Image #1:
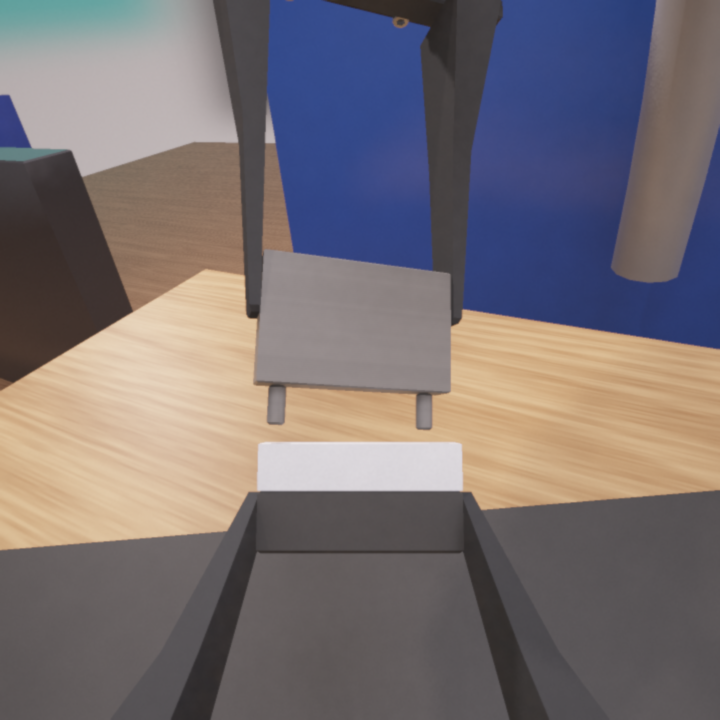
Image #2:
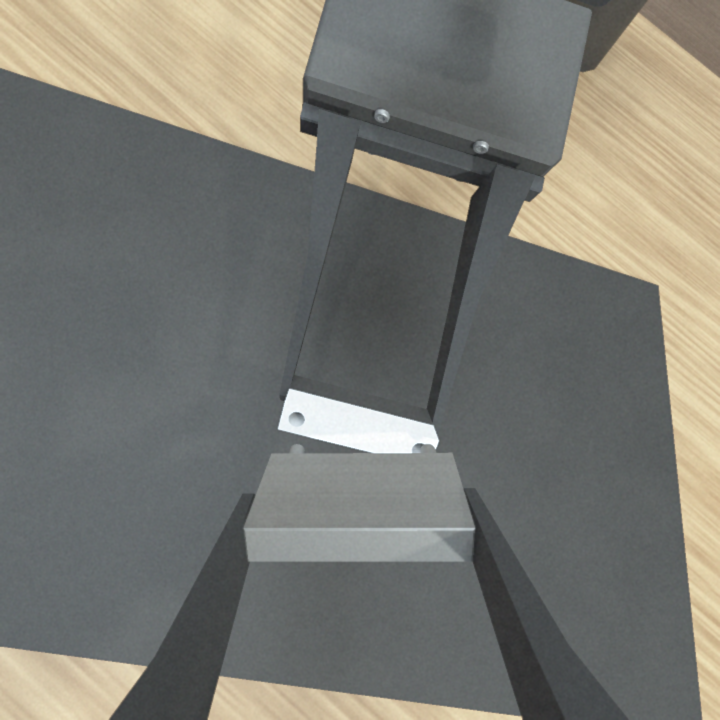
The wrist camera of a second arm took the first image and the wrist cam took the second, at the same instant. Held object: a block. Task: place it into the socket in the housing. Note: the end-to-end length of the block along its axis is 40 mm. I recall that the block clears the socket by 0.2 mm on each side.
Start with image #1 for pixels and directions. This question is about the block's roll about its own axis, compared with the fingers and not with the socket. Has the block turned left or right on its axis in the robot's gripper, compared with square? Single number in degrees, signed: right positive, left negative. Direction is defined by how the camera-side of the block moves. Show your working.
Across its leading end, its midline runs from x=266, y=424 to x=431, y=430
Square in the fingers, that would run from x=266, y=424 to x=431, y=430
So it's rolled about 0°
Final answer: 0
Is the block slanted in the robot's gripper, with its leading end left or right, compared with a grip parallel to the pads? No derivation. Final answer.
Left
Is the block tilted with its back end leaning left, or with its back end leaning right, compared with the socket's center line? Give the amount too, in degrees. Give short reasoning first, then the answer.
Leading end at x=352, y=427
30 mm back along its center line: x=356, y=306
If it were straight, that would be at x=353, y=305
The difference has a component of 3.3 px right
At about 4.01 px/mm, that's 3.3 / 4.01 = 0.8 mm
Its back end leans asin(0.8 / 30) = 2° that way, so its leading end points left
Final answer: Right, 2 degrees
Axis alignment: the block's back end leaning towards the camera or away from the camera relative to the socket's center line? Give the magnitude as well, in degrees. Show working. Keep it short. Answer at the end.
If it were straight, the block would be seen about 89° from end-on
It's seen about 91° from end-on
Its back end leans 91 - 89 = 2° away from the camera, so its leading end points towards the camera
Final answer: Away, 2 degrees
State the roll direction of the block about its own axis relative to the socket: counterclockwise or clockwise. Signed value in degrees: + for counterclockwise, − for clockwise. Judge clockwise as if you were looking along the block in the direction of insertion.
17
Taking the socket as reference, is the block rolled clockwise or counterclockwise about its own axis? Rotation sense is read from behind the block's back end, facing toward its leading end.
Counterclockwise
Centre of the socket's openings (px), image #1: x=359, y=443
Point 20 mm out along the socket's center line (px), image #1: x=359, y=358
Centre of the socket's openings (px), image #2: x=358, y=434
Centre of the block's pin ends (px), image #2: x=362, y=449
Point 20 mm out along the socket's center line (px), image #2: x=359, y=470
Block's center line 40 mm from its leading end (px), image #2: x=358, y=544
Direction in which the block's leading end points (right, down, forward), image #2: [0.02, -0.33, 0.94]
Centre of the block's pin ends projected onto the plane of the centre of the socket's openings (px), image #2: x=362, y=443
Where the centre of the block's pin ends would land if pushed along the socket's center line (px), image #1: x=352, y=442
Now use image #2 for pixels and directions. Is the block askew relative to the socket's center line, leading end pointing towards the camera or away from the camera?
Towards
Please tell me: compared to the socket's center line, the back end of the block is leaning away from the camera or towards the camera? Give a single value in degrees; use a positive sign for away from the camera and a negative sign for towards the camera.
2
